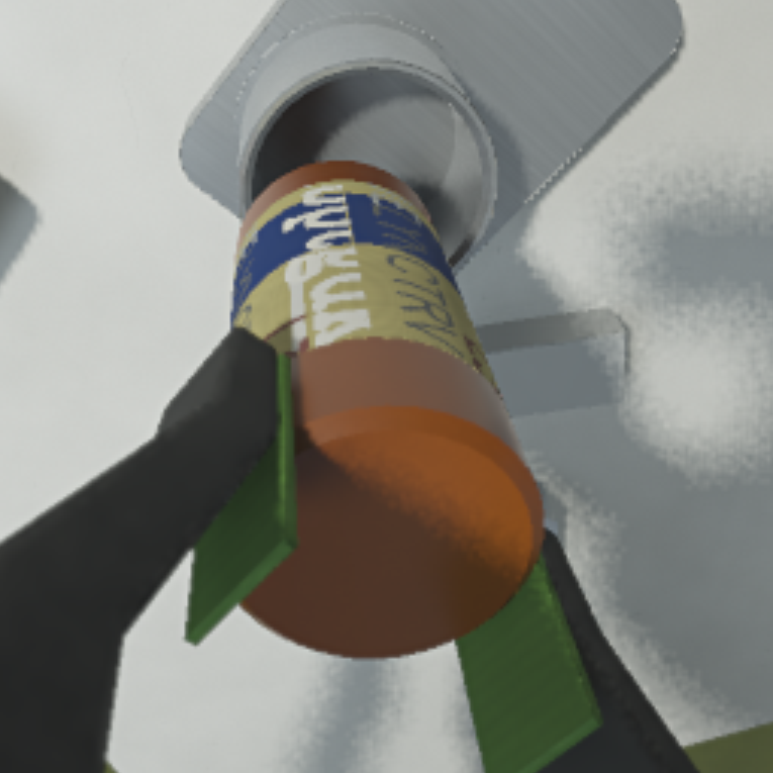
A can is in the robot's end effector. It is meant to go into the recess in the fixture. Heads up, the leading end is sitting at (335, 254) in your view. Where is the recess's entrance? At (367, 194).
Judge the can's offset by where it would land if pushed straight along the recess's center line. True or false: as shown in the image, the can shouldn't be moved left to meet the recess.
True
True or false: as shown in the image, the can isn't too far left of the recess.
False
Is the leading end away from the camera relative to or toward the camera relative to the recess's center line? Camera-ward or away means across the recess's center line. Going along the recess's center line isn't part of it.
away
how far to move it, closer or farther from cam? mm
closer, 7 mm
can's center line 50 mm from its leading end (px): (355, 384)
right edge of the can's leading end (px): (424, 235)
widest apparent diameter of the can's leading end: 179 px
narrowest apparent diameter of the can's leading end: 164 px
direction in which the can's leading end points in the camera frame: [-0.04, -0.52, 0.86]
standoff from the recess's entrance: 10 mm
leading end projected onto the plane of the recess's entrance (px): (332, 233)
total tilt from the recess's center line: 0.0°
